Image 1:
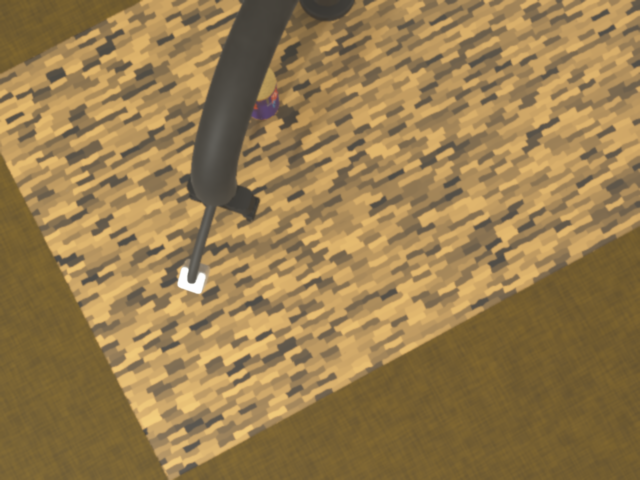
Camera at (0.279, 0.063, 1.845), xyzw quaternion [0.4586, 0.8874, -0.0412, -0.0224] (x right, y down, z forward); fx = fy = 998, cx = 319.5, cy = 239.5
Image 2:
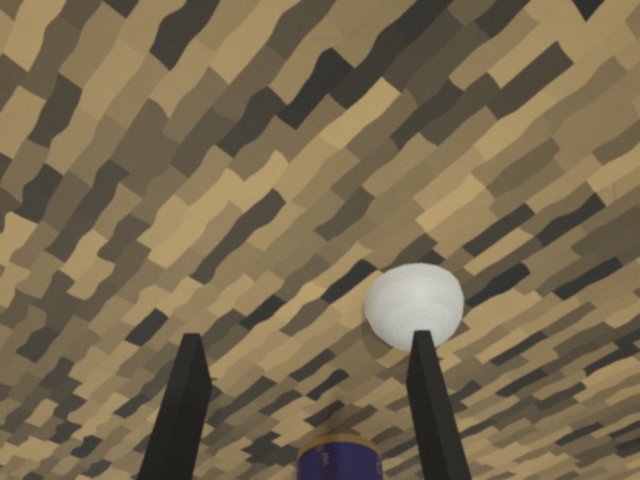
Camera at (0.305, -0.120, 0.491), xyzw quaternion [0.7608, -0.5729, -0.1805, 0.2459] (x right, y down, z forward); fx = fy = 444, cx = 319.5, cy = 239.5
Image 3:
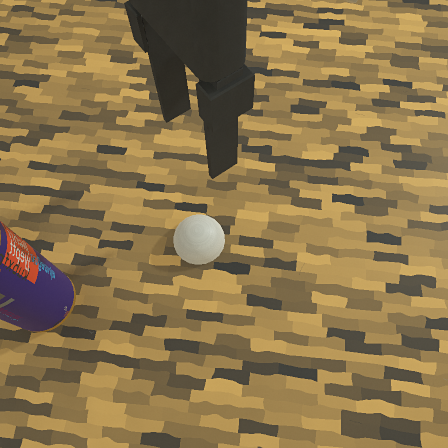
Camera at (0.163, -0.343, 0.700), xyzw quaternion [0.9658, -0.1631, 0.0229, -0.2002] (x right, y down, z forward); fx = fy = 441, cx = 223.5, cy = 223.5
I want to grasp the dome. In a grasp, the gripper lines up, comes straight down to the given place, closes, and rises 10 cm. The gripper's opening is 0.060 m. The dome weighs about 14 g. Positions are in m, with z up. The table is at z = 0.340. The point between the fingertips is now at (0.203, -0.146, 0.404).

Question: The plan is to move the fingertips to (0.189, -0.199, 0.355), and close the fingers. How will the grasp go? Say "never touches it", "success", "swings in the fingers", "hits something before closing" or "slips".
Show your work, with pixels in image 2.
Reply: Open fingertips: (349, 311) and (491, 309)
Their height above the table: 0.015 m
Way in: clear.
The fingers overlap it by 0.008 m from their tips.
They meet a corner or a slope.
That's too steep for friction to hold.
Answer: slips

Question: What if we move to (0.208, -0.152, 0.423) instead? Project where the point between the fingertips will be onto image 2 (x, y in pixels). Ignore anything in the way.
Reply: (333, 408)

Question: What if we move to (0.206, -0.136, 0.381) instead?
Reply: (280, 291)

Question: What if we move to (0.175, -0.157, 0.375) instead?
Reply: (315, 348)

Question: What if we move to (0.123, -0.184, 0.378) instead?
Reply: (342, 439)
